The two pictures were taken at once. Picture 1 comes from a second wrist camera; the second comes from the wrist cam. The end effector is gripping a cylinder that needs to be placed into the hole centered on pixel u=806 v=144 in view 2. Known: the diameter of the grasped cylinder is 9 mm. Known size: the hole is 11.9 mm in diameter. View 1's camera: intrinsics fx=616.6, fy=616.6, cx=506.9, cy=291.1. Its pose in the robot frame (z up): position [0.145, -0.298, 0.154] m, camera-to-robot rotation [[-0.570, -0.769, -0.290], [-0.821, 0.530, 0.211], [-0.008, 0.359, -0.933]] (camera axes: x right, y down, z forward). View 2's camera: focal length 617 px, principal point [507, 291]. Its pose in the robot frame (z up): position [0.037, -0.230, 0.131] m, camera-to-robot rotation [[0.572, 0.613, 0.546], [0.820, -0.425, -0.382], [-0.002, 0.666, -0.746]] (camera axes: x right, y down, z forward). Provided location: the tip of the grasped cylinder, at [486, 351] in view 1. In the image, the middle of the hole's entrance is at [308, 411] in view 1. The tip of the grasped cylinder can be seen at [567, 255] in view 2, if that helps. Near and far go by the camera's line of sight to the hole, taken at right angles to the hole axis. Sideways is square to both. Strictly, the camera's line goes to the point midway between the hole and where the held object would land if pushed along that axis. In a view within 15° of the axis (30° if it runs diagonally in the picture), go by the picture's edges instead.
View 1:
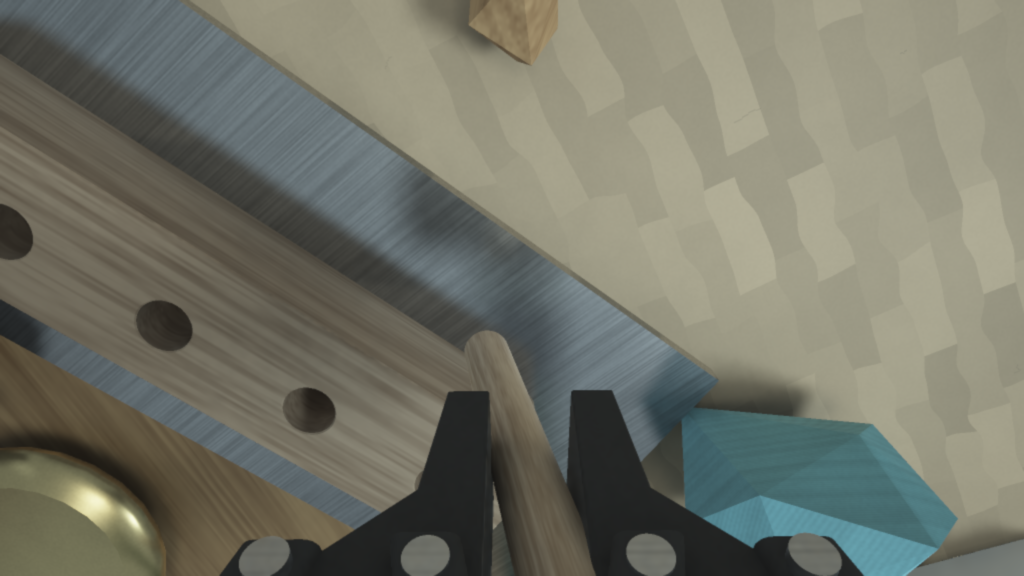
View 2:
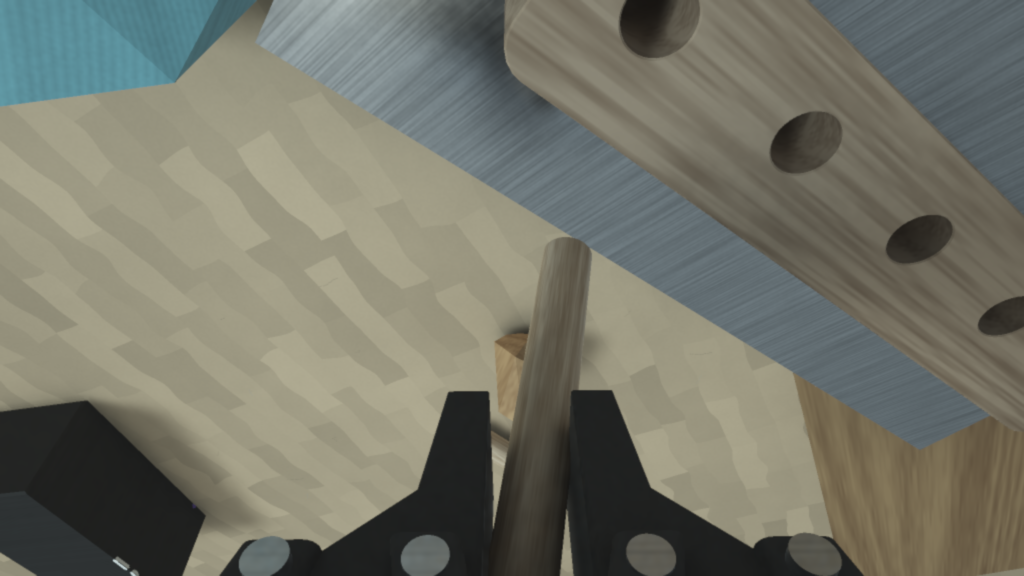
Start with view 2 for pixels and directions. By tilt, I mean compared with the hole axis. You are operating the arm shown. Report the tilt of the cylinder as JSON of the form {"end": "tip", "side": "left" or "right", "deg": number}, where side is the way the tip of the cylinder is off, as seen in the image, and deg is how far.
{"end": "tip", "side": "right", "deg": 10}
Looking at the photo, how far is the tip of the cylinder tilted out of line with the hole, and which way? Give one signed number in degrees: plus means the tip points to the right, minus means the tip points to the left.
10°
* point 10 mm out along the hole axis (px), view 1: [293, 436]
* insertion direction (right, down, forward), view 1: [0.01, -0.36, 0.93]
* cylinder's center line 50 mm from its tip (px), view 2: [530, 516]
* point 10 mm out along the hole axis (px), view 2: [829, 174]
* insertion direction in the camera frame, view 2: [0.00, -0.67, 0.75]
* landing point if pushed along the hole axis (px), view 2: [564, 232]
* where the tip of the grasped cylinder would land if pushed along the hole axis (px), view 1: [487, 336]
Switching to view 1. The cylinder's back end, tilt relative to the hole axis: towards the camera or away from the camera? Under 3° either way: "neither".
towards
